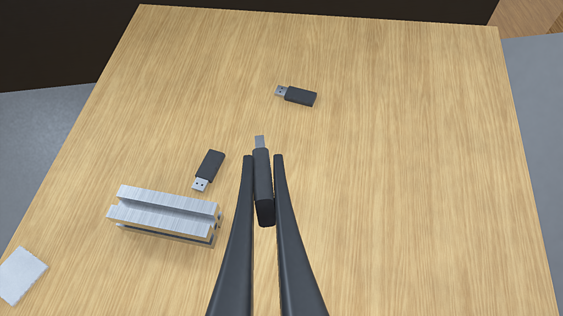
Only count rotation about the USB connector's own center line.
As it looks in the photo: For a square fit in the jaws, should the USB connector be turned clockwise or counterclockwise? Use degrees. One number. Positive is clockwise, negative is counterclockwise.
5
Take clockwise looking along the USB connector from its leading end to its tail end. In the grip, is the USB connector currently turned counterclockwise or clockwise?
Clockwise
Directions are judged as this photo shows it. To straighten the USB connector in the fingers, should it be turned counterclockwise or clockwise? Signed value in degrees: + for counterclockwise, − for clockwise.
-5
